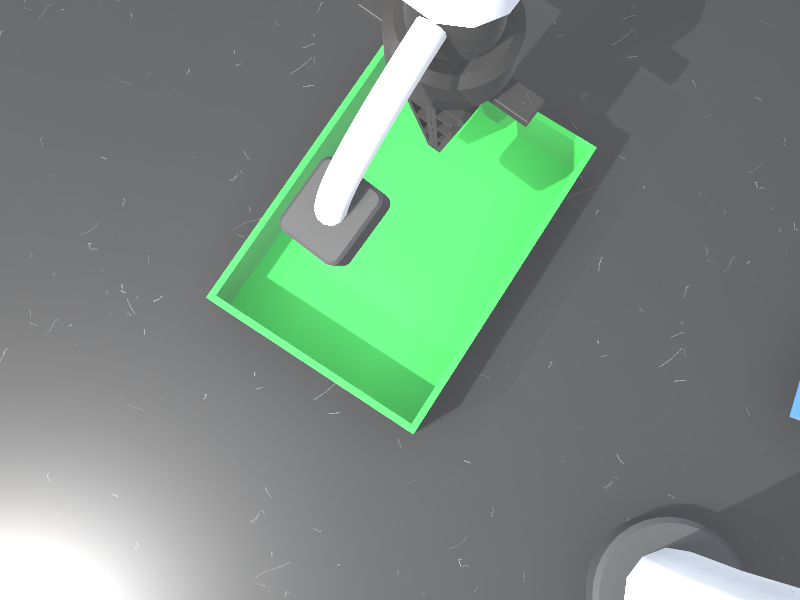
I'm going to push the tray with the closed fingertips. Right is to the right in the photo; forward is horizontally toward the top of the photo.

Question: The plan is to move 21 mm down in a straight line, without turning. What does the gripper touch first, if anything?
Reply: Nothing
